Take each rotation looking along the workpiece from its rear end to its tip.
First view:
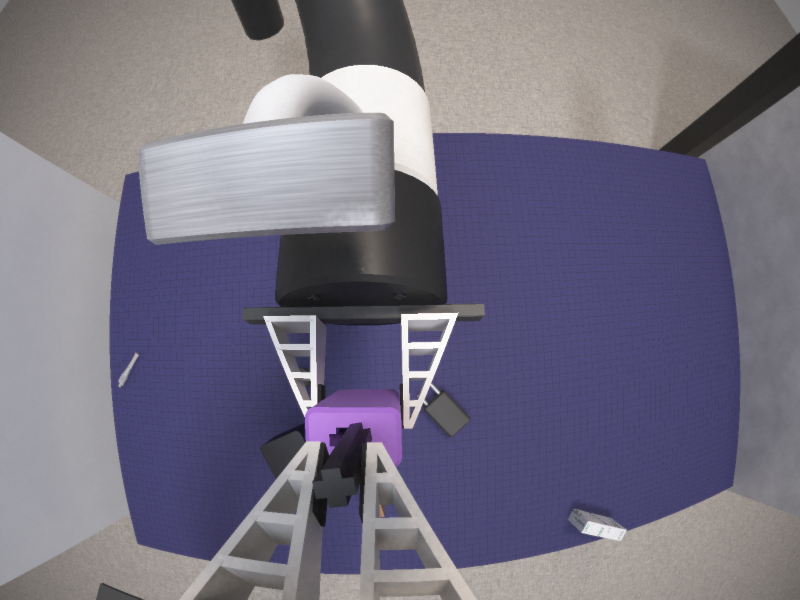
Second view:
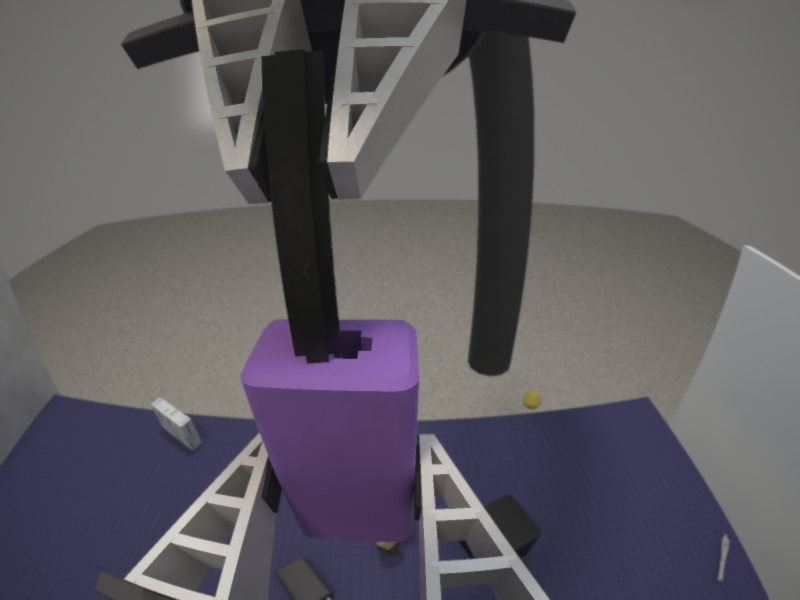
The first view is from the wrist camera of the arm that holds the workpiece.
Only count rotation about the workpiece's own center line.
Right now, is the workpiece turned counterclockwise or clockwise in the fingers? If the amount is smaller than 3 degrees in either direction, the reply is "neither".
counterclockwise
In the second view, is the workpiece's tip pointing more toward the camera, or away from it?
away
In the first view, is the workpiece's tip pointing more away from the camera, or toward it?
away
